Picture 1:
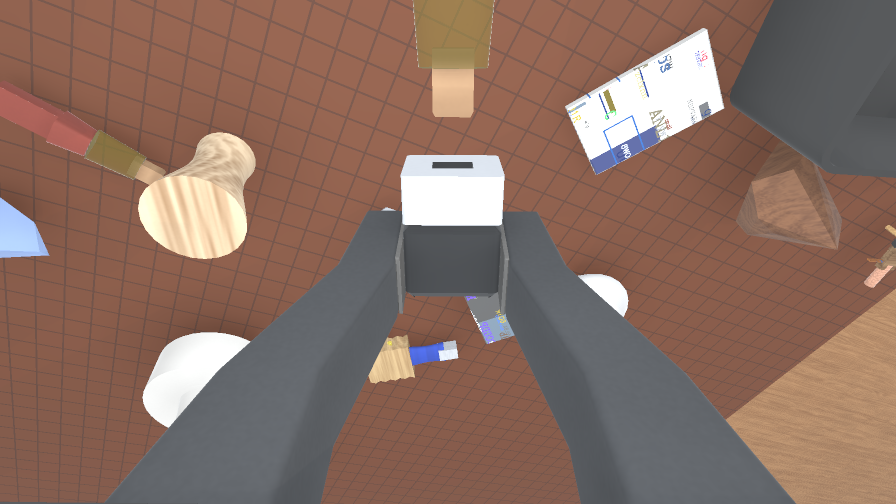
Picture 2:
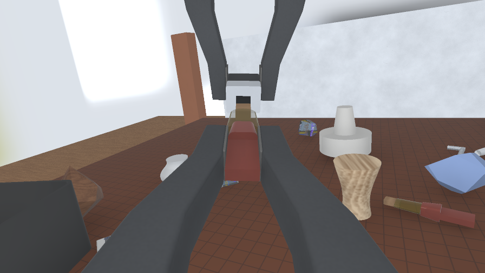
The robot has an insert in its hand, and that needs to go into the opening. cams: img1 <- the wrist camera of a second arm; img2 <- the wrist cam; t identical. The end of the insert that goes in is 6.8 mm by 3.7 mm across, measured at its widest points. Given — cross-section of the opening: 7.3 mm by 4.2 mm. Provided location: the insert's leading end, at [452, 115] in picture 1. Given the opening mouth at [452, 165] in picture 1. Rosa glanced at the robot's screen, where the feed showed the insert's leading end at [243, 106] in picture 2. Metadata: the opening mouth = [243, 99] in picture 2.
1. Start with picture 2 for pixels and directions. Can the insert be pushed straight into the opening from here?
Yes. It's lined up and straight, so slide it straight in.
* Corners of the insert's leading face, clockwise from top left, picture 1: [435, 113], [469, 113], [470, 117], [435, 117]
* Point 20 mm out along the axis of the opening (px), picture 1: [453, 44]
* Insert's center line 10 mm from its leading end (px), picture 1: [453, 52]
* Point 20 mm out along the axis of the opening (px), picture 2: [243, 116]
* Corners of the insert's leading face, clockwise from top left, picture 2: [237, 103], [249, 103], [249, 109], [237, 109]
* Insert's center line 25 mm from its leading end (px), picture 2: [242, 131]
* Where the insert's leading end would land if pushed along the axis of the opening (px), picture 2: [243, 99]
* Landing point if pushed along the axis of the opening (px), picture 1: [452, 165]
